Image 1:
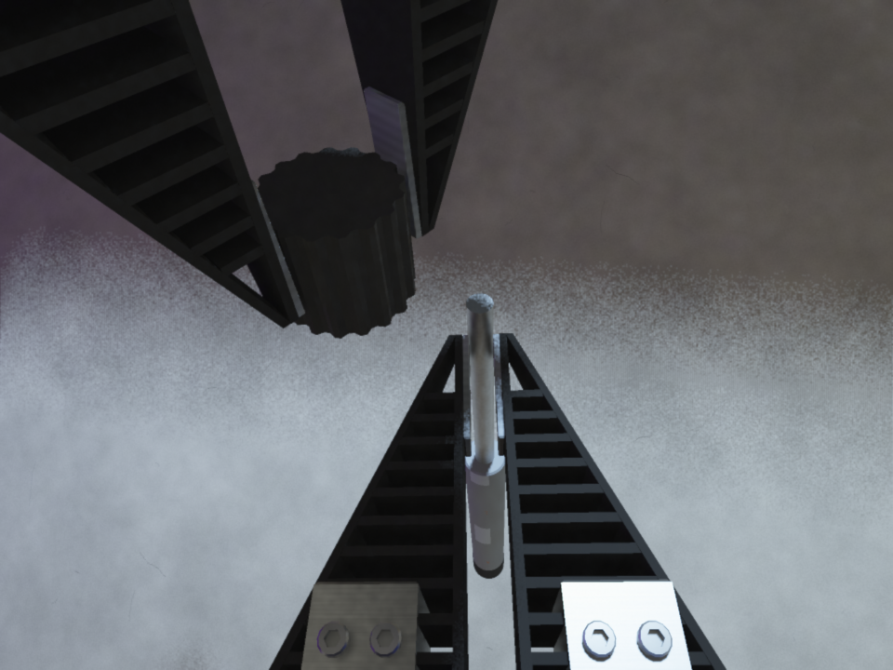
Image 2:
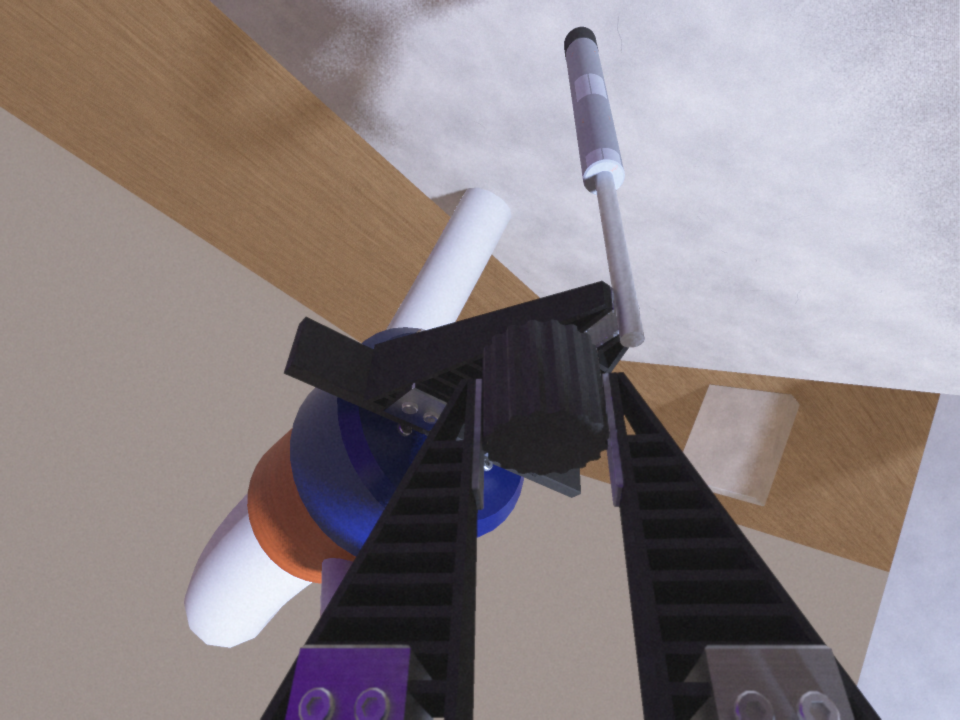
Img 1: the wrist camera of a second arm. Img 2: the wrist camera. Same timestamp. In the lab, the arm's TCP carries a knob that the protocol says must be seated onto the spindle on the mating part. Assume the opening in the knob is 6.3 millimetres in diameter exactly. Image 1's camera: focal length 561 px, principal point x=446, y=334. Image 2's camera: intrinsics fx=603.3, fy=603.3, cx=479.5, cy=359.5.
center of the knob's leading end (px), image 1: x=350, y=287
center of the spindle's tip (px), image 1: x=479, y=303
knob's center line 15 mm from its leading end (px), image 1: x=335, y=226
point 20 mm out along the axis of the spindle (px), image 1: x=477, y=232
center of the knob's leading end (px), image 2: x=539, y=357
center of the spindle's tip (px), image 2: x=632, y=339
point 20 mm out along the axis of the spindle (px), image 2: x=644, y=405
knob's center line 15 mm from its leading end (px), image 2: x=543, y=413
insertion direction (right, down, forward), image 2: [0.03, -0.77, 0.64]
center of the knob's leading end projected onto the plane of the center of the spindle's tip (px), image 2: x=537, y=312
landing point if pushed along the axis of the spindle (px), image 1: x=363, y=335

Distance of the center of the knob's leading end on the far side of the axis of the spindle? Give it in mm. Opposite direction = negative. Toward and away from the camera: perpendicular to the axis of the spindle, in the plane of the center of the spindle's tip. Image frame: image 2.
-14.2

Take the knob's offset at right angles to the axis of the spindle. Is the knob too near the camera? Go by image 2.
Yes

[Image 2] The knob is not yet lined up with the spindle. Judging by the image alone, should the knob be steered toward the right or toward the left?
Toward the right

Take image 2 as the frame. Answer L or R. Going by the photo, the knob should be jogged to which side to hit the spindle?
R

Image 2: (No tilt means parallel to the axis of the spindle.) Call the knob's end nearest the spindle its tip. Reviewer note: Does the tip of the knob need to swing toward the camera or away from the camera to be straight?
The tip needs to swing 1.5° away from the camera.

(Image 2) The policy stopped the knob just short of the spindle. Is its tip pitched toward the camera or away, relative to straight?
Its tip is pitched toward the camera.

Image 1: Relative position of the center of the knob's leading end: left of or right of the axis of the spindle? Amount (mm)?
25.9 mm left

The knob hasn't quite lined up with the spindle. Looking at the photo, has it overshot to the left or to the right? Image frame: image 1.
It has overshot to the left.
